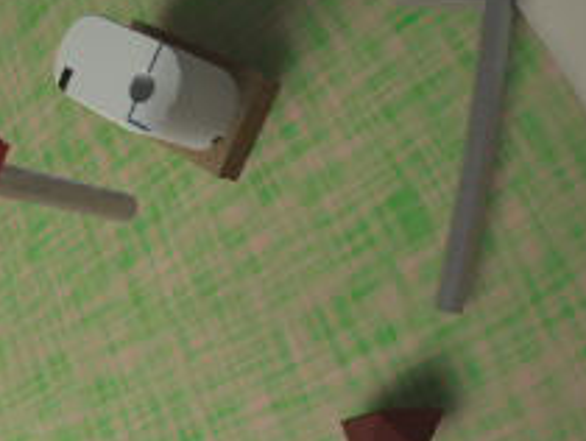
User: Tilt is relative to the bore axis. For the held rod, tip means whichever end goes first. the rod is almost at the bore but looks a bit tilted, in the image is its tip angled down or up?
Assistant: its tip is angled down.
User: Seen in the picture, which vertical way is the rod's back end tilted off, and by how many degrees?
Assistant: Up, 2°
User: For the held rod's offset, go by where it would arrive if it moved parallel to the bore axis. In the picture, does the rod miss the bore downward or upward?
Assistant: It misses downward in the picture.
